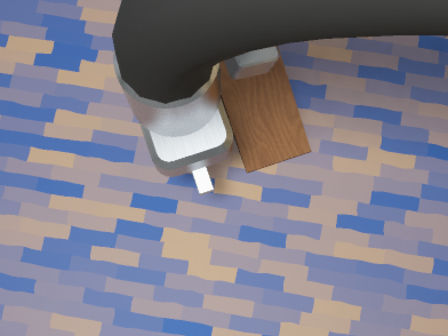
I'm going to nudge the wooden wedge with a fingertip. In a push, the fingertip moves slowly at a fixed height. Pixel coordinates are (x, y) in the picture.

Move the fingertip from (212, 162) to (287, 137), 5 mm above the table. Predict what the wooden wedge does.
It slides, and turns counterclockwise by about 45° (seen from above).
